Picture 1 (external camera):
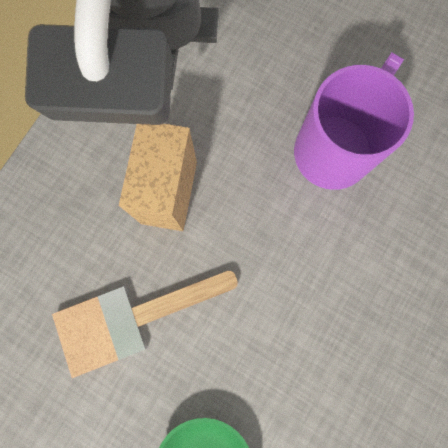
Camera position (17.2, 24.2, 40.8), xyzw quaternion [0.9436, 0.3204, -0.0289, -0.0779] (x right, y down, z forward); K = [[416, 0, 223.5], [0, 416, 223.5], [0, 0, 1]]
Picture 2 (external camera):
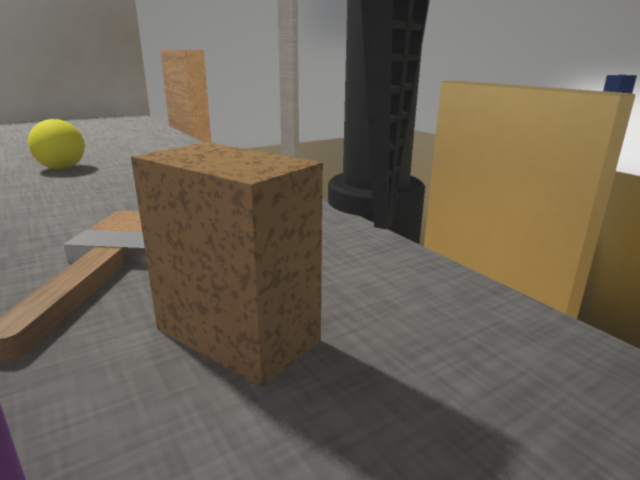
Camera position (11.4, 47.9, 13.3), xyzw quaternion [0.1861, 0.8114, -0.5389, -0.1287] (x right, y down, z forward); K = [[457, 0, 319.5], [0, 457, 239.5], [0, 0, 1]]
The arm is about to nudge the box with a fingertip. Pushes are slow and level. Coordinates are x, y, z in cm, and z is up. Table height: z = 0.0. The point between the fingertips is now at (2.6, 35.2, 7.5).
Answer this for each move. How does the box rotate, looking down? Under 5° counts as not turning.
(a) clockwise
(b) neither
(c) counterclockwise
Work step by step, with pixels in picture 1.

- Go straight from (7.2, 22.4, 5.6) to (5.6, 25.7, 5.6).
Center of mass: (162, 181)
Path: (120, 239) to (130, 198)
Looking along the push, its line passes 2.1 cm left of the center of mass.
Pushing on the left turns it clockwise.
Answer: a
